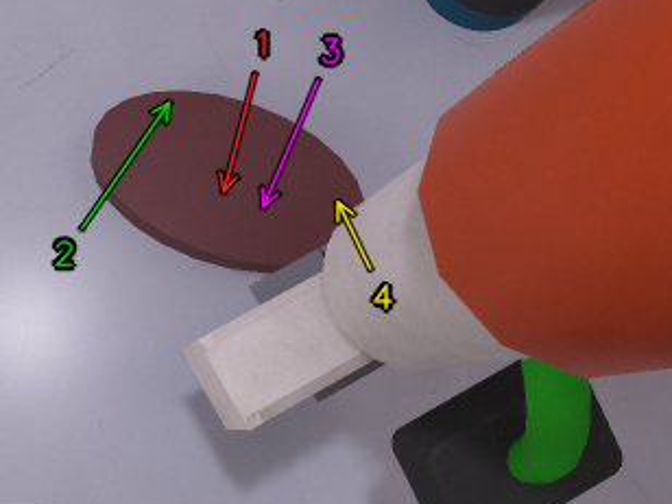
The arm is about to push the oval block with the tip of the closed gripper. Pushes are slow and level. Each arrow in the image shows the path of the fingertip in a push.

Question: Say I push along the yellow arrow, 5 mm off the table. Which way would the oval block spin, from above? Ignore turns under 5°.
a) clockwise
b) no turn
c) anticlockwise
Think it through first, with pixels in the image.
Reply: The push goes from (370, 269) to (338, 202).
In the image, it goes mostly up.
The center of mass is at (223, 181).
The push's line passes right of the center of mass.
Pushing up, right of the center of mass, turns it counterclockwise.
Answer: c
